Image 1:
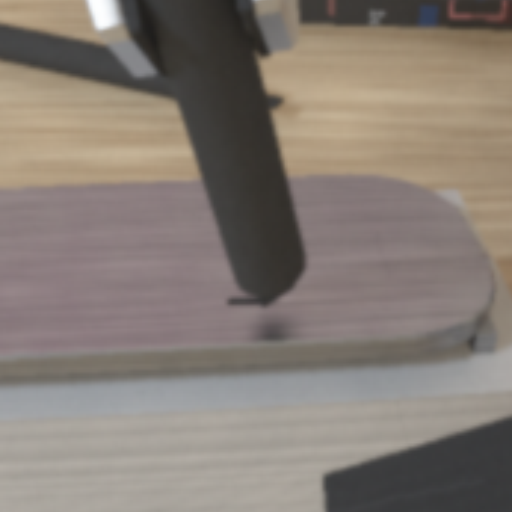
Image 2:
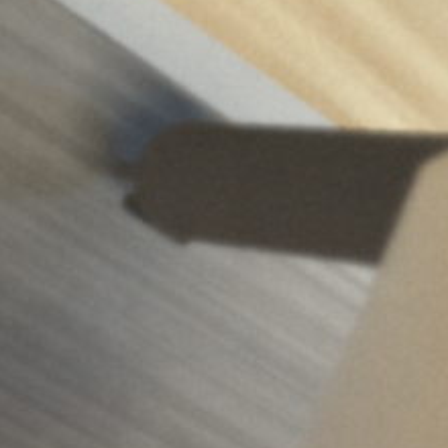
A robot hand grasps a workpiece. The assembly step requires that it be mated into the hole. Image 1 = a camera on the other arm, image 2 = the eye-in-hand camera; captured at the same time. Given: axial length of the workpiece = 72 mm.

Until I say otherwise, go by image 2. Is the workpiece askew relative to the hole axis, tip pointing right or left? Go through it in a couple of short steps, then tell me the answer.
Tip at (144, 176)
20 mm back along its center line: (316, 192)
If it were straight, that would be at (198, 238)
The difference has a component of 126.5 px right
At about 15.99 px/mm, that's 126.5 / 15.99 = 7.9 mm
Its rear end leans asin(7.9 / 20) = 23° that way, so its tip points left
=> left
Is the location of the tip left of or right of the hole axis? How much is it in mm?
left, 1.1 mm
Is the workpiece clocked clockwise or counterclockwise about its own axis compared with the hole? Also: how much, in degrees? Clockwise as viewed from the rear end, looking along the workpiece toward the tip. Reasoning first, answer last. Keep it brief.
Across its tip, its midline runs from (143, 182) to (144, 170)
Matched to the hole, that would run from (141, 182) to (147, 171)
So it's rolled about 25° counterclockwise
=> counterclockwise, 25°
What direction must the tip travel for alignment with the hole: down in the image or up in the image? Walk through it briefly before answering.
Tip at (144, 176), hole at (157, 219)
Gap along the axis ≈ 2.3 mm
Pushed straight in, it lands at (139, 170)
Its miss has a component of 49.8 px up in the image
Scale that way ≈ 13.34 px/mm
Offset = 49.8 / 13.34 = 3.7 mm
=> down
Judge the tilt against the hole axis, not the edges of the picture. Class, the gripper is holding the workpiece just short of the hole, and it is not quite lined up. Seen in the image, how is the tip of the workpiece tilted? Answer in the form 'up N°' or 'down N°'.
down 5°
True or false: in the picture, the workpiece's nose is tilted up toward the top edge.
False
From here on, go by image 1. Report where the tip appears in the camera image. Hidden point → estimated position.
(278, 295)
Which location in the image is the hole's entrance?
(250, 300)
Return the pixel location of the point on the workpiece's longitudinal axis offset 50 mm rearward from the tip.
(197, 12)
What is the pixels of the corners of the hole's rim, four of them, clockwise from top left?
(228, 299), (270, 297), (272, 302), (229, 304)
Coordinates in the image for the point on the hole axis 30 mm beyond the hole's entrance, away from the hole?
(260, 91)
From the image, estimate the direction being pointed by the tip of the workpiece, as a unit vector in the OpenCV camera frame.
[0.26, 0.56, 0.79]
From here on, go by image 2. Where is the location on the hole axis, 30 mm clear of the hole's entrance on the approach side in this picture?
(247, 329)
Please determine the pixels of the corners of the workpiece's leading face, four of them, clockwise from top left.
(112, 166), (175, 173), (174, 186), (111, 179)
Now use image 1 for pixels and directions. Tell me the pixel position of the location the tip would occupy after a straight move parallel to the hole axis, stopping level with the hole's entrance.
(277, 310)
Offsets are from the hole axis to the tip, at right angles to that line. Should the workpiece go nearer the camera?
No
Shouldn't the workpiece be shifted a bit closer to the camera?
No
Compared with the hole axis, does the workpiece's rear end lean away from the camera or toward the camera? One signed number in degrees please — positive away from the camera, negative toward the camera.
-21
